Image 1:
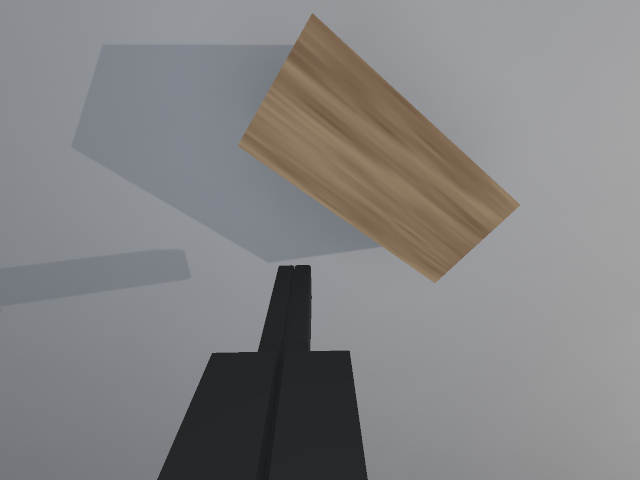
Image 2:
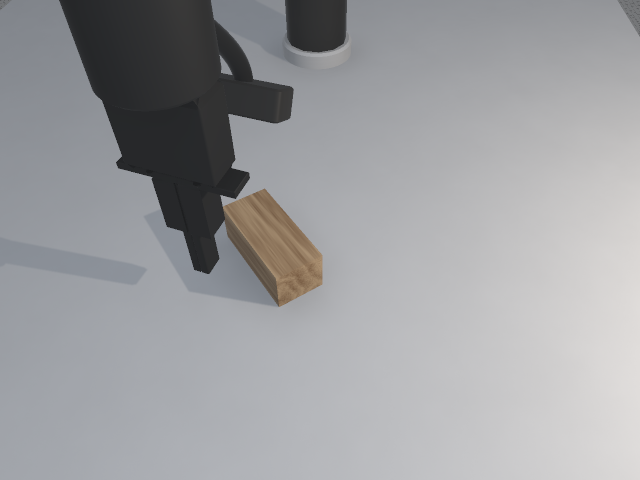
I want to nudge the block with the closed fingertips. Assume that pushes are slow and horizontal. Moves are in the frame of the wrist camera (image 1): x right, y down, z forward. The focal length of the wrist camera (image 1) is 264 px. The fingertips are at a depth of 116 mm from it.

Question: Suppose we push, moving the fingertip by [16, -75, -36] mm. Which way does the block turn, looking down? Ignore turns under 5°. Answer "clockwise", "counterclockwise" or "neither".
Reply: clockwise

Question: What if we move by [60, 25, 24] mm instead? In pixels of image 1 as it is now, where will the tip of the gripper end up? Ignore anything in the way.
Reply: [412, 320]

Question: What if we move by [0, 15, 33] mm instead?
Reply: [301, 298]
